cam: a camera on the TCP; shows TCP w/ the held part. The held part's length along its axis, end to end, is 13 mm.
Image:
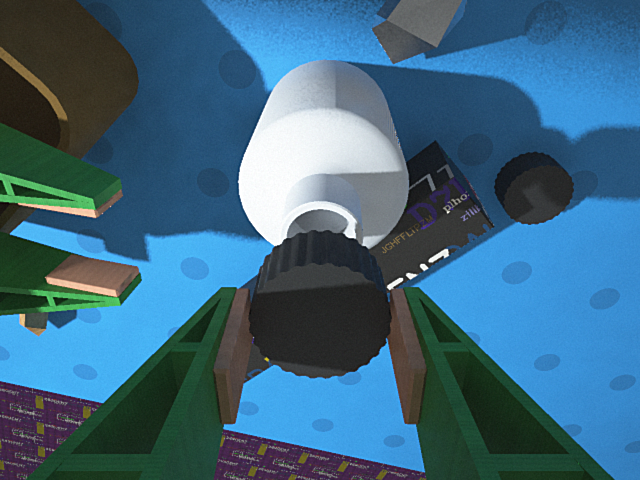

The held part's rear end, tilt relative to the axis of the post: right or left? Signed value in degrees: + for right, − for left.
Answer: 1.4
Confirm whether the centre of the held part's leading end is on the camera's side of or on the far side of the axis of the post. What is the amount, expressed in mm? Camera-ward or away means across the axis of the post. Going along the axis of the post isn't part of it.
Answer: 0 mm
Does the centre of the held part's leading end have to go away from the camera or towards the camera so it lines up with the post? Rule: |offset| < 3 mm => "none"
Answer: none
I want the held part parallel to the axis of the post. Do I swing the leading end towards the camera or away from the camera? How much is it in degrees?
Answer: towards, 6.7°
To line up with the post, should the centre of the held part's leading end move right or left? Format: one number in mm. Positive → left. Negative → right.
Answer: 0
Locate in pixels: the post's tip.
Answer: [321, 239]
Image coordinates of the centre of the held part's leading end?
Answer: [320, 286]
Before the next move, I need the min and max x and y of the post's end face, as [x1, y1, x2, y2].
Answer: [280, 203, 361, 271]
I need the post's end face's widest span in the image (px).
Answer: 81 px
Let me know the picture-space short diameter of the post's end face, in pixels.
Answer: 67 px
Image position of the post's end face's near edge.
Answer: [322, 203]
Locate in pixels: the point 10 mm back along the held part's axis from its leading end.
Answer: [320, 315]
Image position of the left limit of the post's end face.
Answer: [280, 237]
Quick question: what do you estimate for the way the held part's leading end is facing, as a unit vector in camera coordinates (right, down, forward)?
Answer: [0.00, -0.45, 0.89]
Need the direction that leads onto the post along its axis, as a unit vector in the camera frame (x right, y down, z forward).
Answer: [0.03, -0.55, 0.83]
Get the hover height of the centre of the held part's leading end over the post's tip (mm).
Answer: 18 mm
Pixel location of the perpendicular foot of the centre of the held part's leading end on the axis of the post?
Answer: [318, 286]
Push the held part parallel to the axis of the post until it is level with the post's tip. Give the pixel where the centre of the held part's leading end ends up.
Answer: [322, 239]
